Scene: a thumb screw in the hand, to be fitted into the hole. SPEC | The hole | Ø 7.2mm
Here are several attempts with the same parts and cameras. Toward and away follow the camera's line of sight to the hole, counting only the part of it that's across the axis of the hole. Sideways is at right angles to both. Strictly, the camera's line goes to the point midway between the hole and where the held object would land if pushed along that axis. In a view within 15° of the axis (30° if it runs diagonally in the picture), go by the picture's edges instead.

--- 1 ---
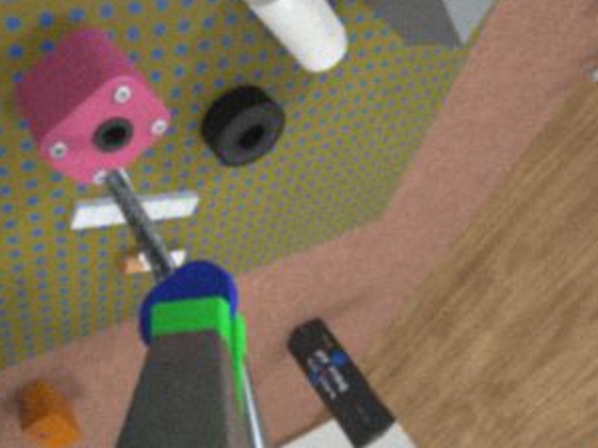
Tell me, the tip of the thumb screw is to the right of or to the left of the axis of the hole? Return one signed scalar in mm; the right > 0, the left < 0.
-5.6

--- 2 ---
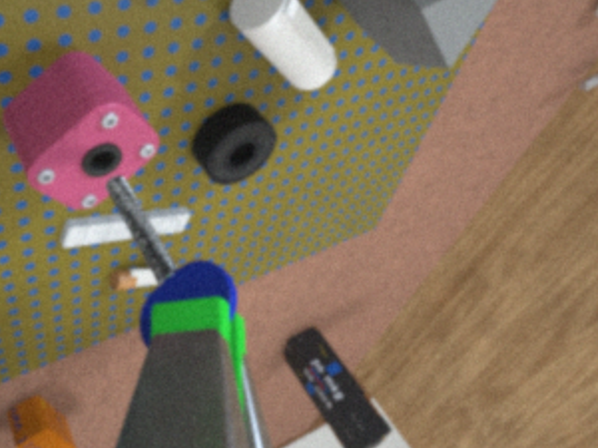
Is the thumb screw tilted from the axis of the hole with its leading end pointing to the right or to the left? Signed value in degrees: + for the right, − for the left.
0
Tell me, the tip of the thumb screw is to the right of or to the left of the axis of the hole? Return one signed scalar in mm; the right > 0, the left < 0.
0.0

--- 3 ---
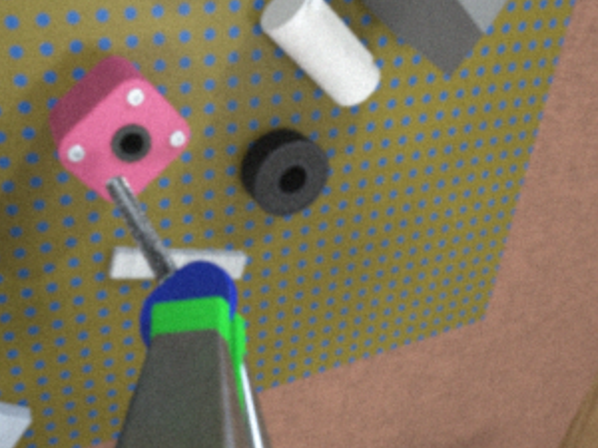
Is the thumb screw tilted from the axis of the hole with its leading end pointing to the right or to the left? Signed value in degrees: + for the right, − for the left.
-2
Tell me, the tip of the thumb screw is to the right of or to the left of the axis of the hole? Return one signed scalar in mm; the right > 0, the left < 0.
-9.4
